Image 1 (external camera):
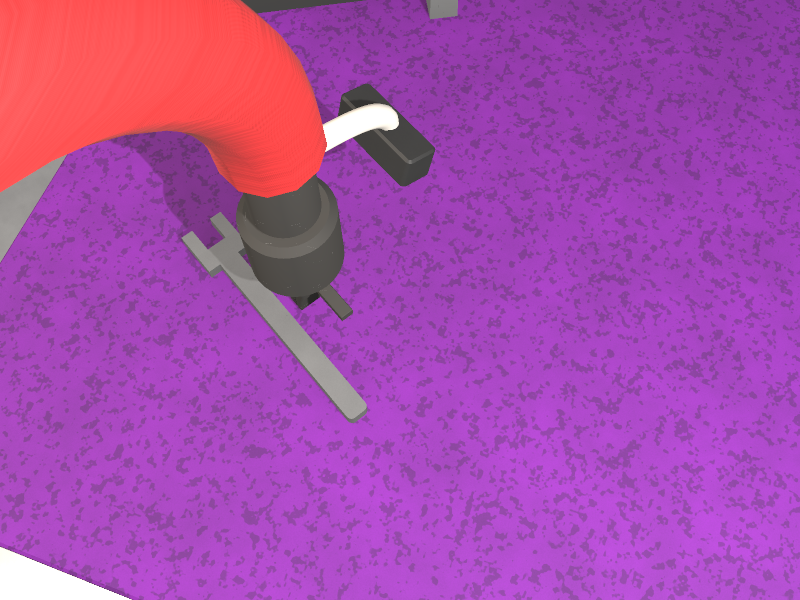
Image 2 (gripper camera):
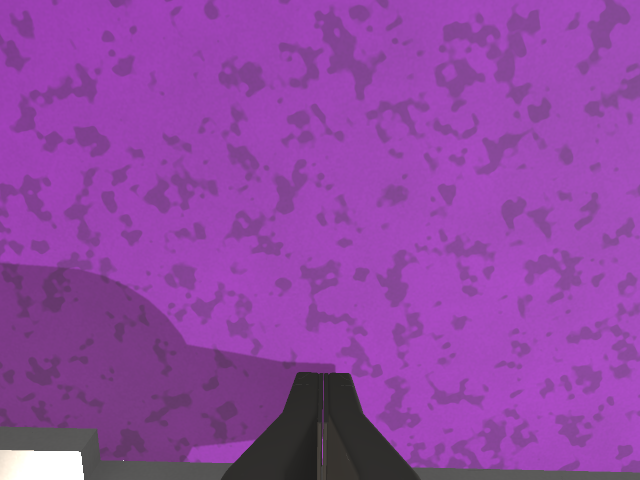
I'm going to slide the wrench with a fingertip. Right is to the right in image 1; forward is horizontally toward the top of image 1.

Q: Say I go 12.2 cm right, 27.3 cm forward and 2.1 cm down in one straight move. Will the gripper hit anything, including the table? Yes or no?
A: Yes
